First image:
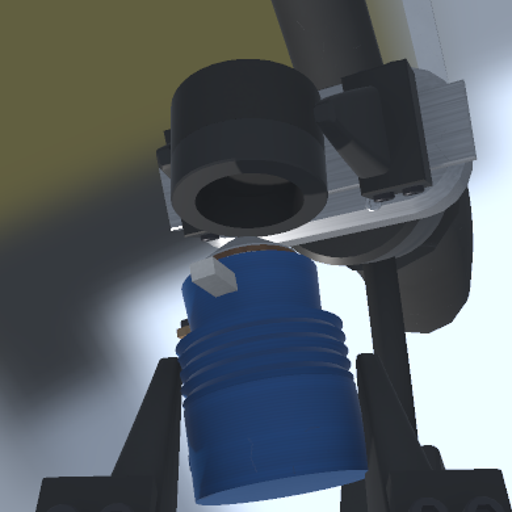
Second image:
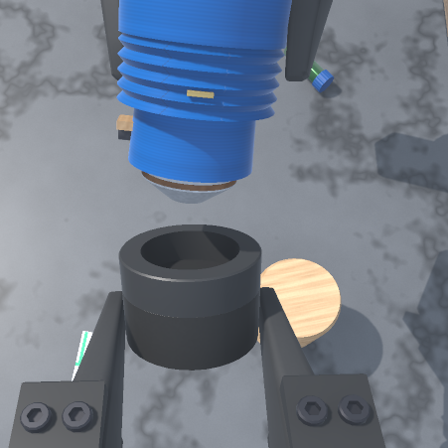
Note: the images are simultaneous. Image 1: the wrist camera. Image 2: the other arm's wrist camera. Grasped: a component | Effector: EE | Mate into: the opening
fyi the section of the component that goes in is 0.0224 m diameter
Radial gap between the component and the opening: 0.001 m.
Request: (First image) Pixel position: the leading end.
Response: [243, 246]
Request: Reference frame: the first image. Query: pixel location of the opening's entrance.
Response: [249, 202]
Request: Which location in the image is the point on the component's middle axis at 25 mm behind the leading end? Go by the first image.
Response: [262, 356]
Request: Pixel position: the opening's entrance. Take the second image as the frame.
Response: [190, 248]
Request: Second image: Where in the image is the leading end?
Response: [187, 196]
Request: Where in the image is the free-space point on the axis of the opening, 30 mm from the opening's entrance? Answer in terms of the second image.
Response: [186, 122]
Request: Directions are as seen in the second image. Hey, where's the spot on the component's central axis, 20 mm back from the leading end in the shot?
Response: [195, 110]
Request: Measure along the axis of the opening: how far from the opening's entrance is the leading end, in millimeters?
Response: 12.1 mm
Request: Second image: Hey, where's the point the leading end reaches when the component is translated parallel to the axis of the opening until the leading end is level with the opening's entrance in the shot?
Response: [188, 243]
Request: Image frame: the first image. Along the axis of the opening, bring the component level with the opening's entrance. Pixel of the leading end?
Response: [242, 196]
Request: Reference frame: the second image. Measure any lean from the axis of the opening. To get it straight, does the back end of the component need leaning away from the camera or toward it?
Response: Away from the camera
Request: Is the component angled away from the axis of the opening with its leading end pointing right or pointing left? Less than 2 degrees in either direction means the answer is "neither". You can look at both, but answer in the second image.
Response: left
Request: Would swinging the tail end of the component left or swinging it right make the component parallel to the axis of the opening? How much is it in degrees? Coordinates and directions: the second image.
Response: 6.8 degrees left
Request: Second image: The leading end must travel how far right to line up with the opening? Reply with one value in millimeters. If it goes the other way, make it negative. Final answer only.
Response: +0.4
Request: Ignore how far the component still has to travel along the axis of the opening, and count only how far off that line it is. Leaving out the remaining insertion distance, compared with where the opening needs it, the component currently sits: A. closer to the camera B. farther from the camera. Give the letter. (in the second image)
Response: B
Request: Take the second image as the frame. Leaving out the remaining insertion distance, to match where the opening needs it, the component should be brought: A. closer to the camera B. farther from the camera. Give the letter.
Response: A
